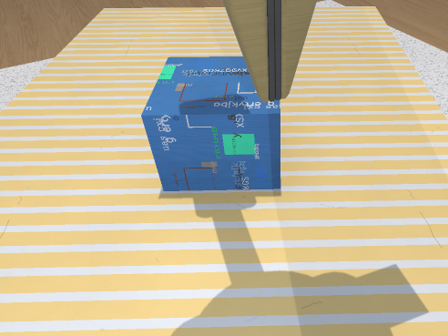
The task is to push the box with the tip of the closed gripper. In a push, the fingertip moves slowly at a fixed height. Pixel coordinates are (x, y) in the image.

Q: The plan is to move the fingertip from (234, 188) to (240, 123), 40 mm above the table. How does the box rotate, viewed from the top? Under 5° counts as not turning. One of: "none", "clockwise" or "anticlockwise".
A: anticlockwise

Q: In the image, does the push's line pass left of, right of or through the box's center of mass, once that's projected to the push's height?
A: Right of it

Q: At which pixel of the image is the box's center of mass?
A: (222, 121)

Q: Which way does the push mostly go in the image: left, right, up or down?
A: up
